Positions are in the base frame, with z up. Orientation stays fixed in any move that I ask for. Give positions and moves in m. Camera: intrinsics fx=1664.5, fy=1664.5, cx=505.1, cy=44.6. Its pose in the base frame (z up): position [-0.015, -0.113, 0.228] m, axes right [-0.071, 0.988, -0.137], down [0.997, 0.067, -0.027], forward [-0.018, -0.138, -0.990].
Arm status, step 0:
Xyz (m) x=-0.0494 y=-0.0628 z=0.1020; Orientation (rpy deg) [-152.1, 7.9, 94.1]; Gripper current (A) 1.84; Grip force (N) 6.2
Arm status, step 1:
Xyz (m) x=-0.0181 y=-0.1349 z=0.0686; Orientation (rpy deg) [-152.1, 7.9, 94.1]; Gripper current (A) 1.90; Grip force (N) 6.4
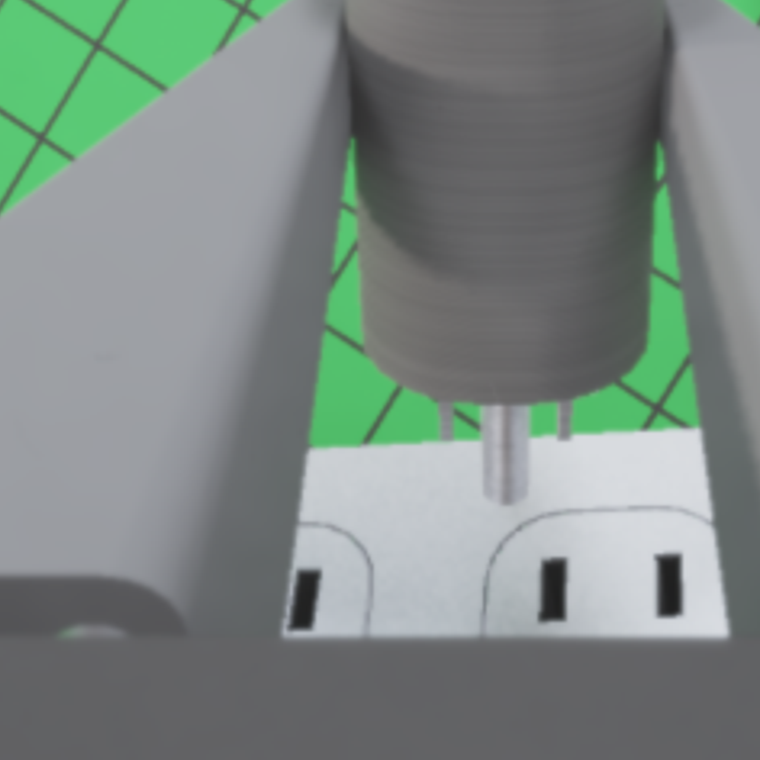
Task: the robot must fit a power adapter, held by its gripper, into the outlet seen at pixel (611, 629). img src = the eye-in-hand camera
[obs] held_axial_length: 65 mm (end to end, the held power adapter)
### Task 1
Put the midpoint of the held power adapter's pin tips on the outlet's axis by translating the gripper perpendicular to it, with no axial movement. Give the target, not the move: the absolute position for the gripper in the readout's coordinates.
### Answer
x=-0.0124 y=-0.1245 z=0.0767
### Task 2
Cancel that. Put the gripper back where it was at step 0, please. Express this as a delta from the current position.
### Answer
x=-0.0313 y=0.0721 z=0.0334
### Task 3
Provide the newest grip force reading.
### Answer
6.4 N
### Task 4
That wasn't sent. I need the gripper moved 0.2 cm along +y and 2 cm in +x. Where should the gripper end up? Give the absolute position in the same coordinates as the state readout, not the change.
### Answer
x=0.0019 y=-0.1329 z=0.0686
